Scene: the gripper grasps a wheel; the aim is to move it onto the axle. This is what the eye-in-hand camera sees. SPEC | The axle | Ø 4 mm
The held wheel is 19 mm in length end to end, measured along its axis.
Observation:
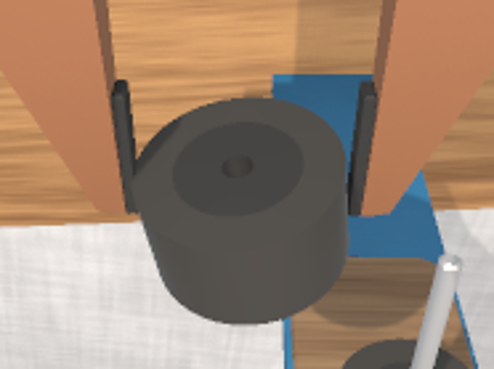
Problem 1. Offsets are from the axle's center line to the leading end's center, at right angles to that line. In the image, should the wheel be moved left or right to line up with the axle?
Right

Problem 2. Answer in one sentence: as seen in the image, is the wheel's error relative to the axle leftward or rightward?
Its error is leftward.

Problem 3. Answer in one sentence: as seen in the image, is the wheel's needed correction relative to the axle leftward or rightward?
Its needed correction is rightward.

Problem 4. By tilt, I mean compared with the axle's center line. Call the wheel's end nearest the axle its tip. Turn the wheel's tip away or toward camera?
toward

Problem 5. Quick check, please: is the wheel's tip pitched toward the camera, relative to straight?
No

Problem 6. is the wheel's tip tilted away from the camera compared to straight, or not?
yes

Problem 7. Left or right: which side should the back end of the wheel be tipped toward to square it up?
Right
